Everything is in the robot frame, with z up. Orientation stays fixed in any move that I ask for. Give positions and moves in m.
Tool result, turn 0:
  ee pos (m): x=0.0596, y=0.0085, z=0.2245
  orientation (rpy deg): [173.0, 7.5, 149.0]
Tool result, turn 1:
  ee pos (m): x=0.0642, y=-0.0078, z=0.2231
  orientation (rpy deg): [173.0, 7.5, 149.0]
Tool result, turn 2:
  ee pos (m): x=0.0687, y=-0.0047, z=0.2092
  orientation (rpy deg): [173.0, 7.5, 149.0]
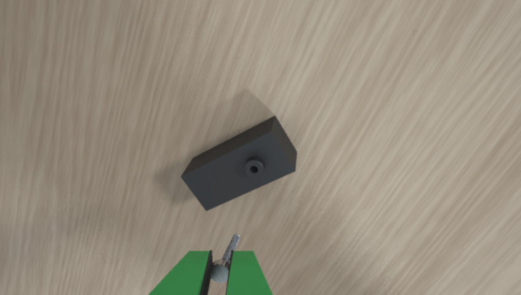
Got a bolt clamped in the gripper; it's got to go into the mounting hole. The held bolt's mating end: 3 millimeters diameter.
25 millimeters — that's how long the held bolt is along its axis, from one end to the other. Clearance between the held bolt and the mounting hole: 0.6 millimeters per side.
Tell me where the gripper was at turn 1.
x=0.0642, y=-0.0078, z=0.2231

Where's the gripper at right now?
x=0.0687, y=-0.0047, z=0.2092

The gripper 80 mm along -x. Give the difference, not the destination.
x=-0.0800, y=0.0000, z=0.0000
